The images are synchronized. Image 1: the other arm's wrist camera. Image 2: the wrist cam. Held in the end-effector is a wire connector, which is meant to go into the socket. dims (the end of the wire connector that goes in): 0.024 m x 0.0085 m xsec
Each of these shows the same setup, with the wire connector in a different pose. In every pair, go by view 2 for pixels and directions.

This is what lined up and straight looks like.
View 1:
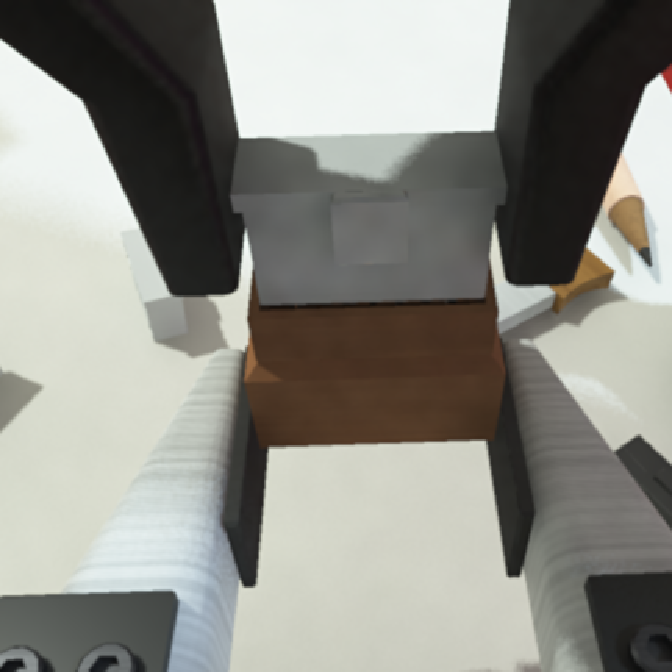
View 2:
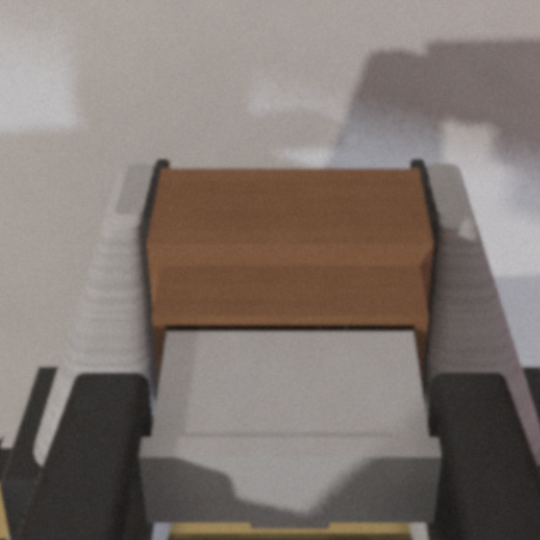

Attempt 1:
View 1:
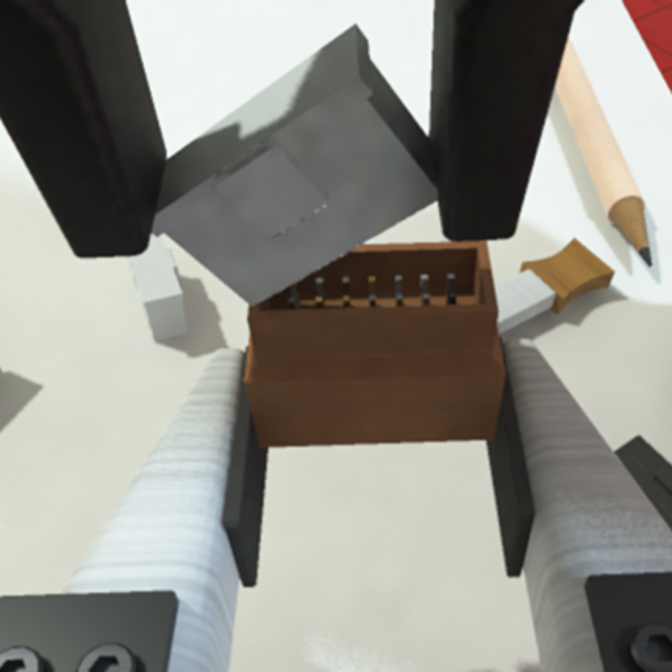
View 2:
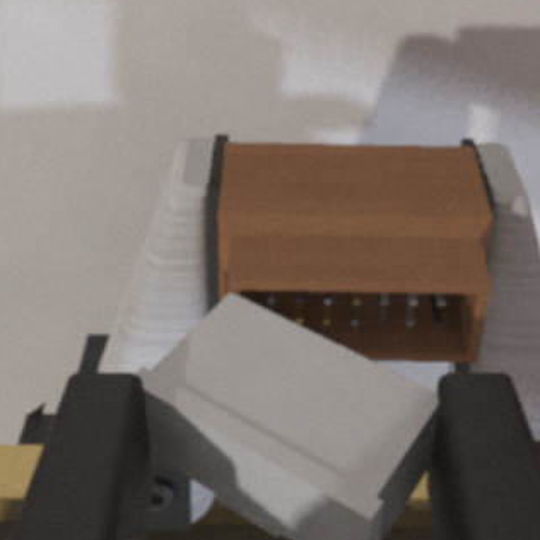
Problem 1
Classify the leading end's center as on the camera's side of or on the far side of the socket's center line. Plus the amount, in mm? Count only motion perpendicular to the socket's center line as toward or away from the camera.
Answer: Camera's side, 0.6 mm
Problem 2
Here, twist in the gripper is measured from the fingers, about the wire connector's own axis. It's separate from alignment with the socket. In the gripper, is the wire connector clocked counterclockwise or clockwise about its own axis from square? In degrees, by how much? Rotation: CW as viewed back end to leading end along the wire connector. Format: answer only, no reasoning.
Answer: 0°
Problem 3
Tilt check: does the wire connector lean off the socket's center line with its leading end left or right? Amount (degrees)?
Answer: Right, 33°
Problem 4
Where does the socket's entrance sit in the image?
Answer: [356, 323]
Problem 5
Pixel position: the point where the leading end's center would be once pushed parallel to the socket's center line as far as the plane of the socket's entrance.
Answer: [328, 320]
